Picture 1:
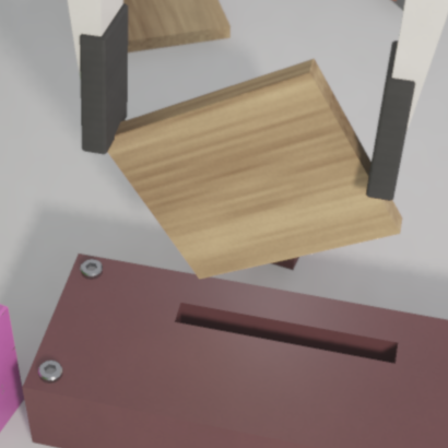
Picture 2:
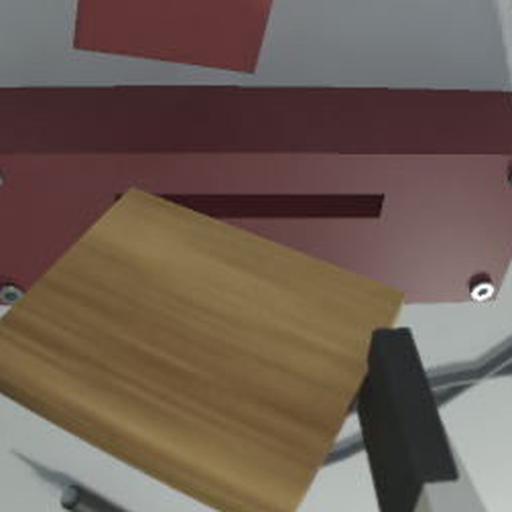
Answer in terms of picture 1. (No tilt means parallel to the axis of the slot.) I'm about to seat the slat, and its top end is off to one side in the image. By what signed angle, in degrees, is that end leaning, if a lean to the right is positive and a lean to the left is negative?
-31°
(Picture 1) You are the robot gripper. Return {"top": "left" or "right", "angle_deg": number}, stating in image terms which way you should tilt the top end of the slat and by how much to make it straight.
{"top": "right", "angle_deg": 31}
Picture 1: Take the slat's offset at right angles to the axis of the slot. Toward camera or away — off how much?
8.9 mm away from the camera.
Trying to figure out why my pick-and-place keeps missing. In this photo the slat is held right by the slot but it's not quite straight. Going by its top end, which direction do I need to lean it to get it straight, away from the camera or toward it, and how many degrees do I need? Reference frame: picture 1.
Toward the camera, 4°
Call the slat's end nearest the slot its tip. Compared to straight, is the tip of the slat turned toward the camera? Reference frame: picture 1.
Yes
